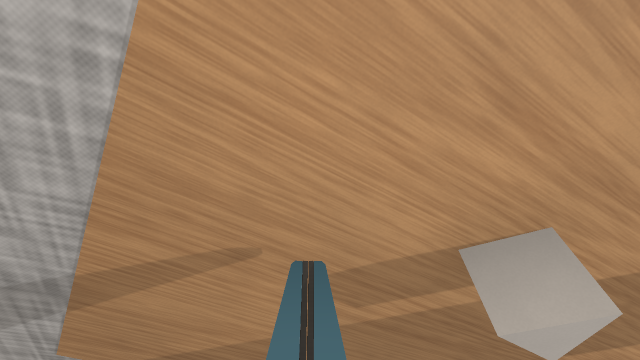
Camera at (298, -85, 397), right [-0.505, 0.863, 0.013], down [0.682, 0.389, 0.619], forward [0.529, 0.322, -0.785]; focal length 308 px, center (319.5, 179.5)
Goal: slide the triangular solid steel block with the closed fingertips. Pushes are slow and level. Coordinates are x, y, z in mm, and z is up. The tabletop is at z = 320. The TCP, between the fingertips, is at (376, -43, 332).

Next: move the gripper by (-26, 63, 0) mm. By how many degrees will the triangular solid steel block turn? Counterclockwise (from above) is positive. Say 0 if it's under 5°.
0
